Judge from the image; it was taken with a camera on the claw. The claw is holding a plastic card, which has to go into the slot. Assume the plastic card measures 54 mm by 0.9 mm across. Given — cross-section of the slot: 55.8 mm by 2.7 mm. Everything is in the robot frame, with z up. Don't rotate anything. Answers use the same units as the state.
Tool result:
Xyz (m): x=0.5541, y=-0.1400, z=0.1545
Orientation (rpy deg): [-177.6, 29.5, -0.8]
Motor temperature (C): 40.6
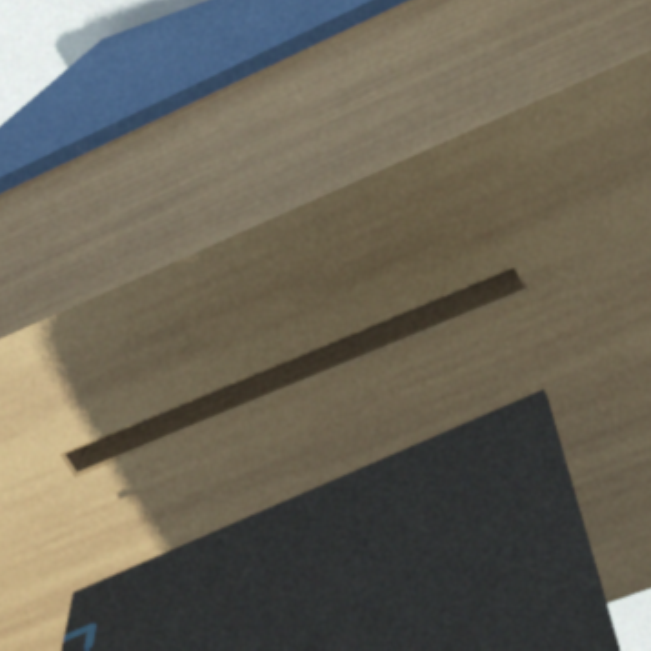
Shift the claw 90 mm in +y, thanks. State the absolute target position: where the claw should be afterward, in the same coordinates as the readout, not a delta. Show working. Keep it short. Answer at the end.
Now at x=0.5541, y=-0.1400, z=0.1545
Move by x=0.0000, y=0.0900, z=0.0000
x: 0.5541 + 0.0000 = 0.5541
y: -0.1400 + 0.0900 = -0.0500
z: 0.1545 + 0.0000 = 0.1545
=> x=0.5541, y=-0.0500, z=0.1545
